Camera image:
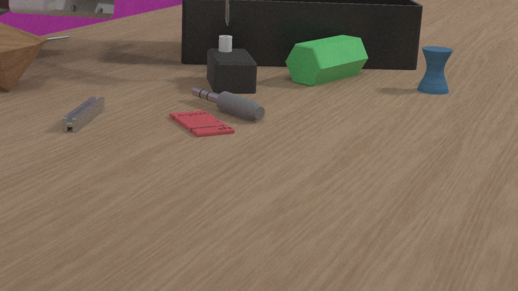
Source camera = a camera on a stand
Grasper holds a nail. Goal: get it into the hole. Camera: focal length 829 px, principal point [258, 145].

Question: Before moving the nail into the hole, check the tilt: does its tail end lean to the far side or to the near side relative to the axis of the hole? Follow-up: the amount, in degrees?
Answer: Hard to tell from this view: probably between 53° to the near side and 1° to the near side. I'd look again from closer, or from another side.

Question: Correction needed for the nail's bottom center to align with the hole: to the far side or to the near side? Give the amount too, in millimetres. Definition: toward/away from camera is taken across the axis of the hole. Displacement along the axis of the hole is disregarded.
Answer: Hard to tell from this view: somewhere between 14 mm to the near side and 3 mm to the far side. A closer look or another angle would help.
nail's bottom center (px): [227, 25]
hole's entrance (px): [225, 36]
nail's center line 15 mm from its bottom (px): [227, 5]
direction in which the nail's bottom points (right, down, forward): [-0.01, 0.85, 0.53]
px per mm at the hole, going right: 1.4

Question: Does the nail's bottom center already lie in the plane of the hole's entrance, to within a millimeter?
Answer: no
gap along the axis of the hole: 7 mm
